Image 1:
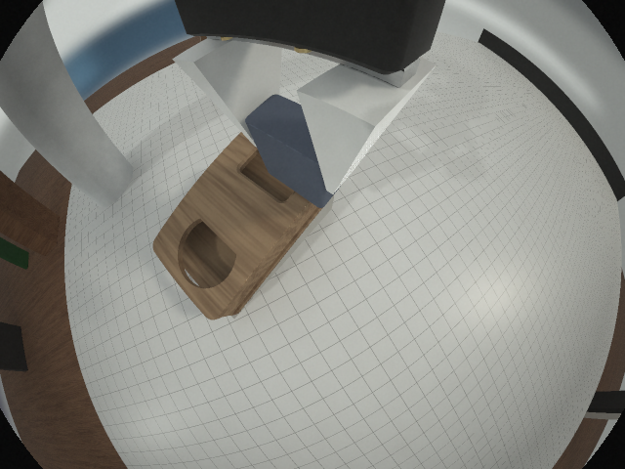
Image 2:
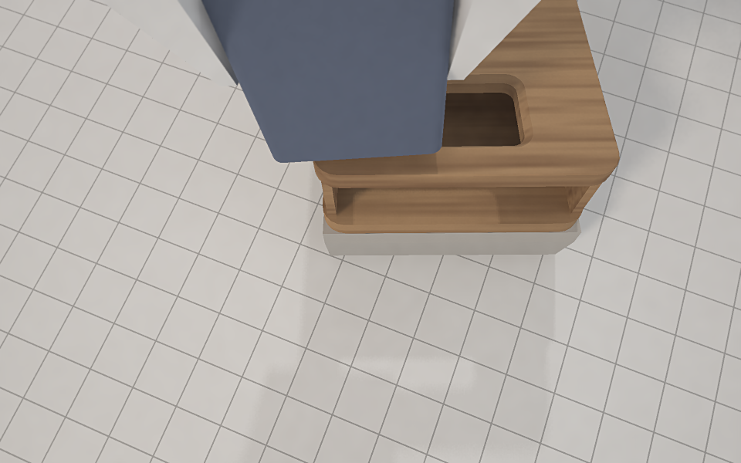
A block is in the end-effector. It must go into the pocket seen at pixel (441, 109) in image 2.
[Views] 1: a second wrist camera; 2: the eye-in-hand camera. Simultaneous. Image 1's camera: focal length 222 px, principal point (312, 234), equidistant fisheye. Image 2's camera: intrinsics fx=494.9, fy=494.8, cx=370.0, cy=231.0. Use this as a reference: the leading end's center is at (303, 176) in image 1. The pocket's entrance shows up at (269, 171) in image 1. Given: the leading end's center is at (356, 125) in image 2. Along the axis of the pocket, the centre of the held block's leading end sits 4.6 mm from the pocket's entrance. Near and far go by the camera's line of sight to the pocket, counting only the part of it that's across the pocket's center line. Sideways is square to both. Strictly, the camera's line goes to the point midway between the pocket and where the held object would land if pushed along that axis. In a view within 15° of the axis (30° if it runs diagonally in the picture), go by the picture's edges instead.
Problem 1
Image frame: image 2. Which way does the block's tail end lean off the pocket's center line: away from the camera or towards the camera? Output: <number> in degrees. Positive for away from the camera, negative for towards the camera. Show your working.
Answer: Leading end at (356, 125)
30 mm back along its center line: (342, 44)
If it were straight, that would be at (350, 41)
The difference has a component of 3.4 px towards the camera
At about 3.08 px/mm, that's 3.4 / 3.08 = 1.1 mm
Its tail end leans asin(1.1 / 30) = 2° that way, so its leading end points away from the camera
Answer: -2

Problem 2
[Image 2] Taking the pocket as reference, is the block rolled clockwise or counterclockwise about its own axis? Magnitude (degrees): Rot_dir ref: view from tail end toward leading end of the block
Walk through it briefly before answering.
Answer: Across its leading end, its midline runs from (276, 130) to (438, 119)
Matched to the pocket, that would run from (276, 129) to (438, 120)
So it's rolled about 1° counterclockwise
Answer: Counterclockwise, 1°

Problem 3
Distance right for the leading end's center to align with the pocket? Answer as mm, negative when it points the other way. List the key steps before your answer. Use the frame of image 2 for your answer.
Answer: Leading end at (356, 125), pocket at (441, 109)
Gap along the axis ≈ 4.6 mm
Pushed straight in, it lands at (357, 135)
Its miss has a component of 83.1 px left
Scale that way ≈ 3.34 px/mm
Offset = 83.1 / 3.34 = 24.9 mm
Answer: 24.9

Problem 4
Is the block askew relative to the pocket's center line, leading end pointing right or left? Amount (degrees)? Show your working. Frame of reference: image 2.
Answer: Leading end at (356, 125)
30 mm back along its center line: (342, 44)
If it were straight, that would be at (350, 41)
The difference has a component of 7.7 px left
At about 4.27 px/mm, that's 7.7 / 4.27 = 1.8 mm
Its tail end leans asin(1.8 / 30) = 3° that way, so its leading end points right
Answer: Right, 3°

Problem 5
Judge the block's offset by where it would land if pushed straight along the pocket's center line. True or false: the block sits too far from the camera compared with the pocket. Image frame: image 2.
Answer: False
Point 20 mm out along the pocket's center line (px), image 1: (260, 157)
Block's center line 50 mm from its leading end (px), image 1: (295, 129)
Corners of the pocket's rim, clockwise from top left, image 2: (361, 80), (516, 78), (528, 141), (360, 143)
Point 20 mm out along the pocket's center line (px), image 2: (449, 59)
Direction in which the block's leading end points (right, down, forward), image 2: [0.08, 0.43, 0.90]
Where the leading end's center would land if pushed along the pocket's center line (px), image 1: (304, 180)

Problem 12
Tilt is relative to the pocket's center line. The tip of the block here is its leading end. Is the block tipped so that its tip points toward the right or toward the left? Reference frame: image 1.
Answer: Its tip points toward the left.
